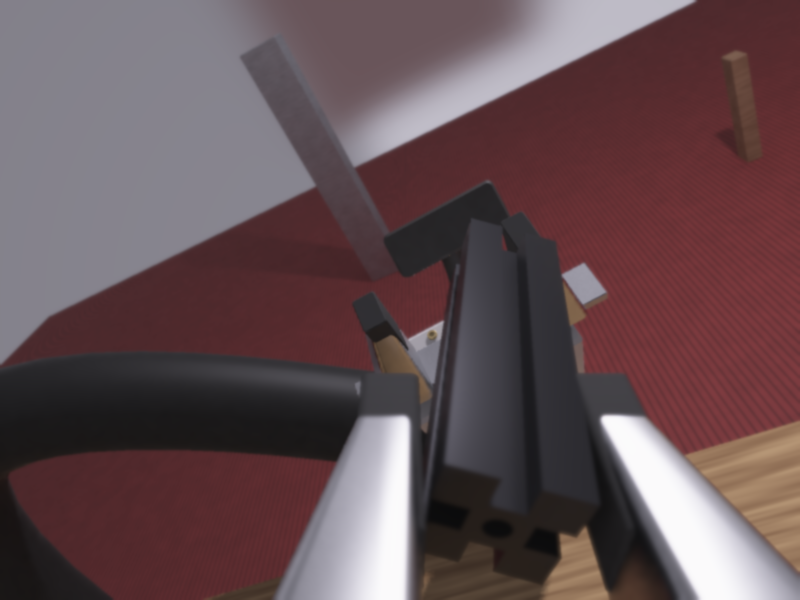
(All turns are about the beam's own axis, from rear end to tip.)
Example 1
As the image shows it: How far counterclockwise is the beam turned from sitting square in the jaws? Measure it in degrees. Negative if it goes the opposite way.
-12

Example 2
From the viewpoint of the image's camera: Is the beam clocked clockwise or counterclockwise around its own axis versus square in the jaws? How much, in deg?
Clockwise, 12°
